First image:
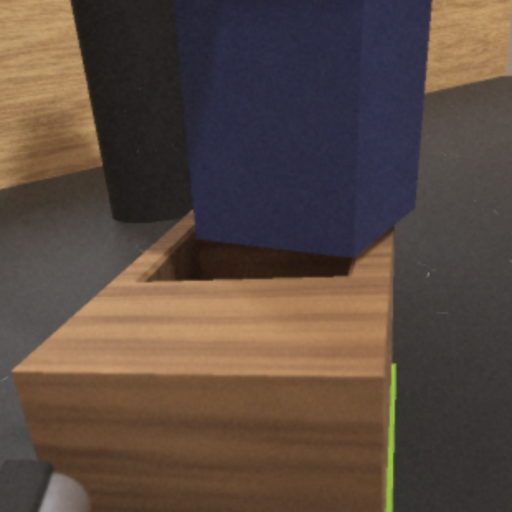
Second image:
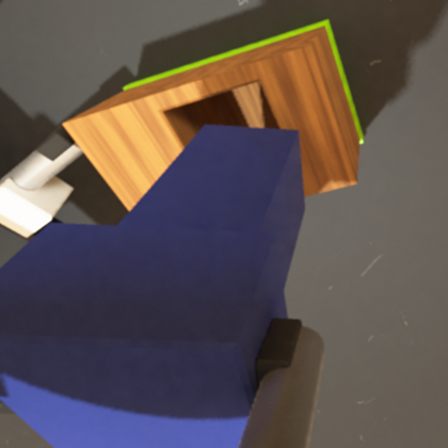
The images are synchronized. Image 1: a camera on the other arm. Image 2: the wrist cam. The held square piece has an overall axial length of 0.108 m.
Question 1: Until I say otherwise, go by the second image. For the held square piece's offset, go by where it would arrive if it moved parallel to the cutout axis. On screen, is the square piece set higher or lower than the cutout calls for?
lower
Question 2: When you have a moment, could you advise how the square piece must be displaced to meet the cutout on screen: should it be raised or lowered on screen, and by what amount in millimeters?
Raised, 8 mm
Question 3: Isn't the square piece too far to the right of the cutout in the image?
Yes
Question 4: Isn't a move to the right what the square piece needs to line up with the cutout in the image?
No
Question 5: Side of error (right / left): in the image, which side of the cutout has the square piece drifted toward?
Right
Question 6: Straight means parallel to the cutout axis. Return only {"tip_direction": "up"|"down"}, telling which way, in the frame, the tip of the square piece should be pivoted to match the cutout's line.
{"tip_direction": "down"}
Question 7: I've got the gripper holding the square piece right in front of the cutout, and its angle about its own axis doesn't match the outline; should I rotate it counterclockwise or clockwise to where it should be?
Rotate it 18° counterclockwise.
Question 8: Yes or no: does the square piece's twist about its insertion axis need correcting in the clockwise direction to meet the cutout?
No
